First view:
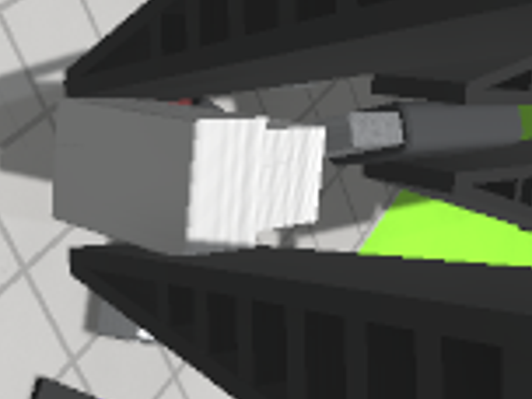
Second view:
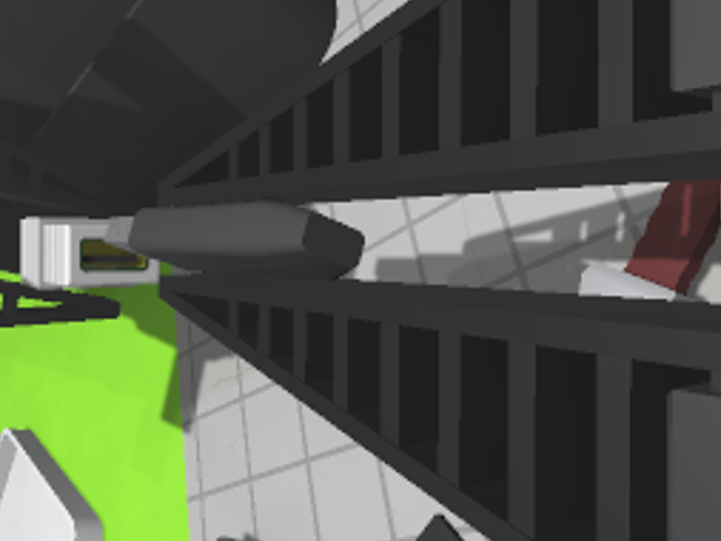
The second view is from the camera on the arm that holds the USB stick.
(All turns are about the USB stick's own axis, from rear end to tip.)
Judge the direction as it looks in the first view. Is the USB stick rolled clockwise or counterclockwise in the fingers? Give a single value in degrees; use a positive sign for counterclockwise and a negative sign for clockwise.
18
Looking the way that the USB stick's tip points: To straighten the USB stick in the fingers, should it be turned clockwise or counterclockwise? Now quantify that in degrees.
counterclockwise, 18°
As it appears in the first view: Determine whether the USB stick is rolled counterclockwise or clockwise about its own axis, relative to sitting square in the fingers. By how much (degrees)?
counterclockwise, 18°
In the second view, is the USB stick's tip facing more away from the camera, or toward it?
away
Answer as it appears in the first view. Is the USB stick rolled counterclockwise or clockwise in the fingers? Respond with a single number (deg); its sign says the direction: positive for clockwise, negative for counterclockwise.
-18
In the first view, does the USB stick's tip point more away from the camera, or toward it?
toward
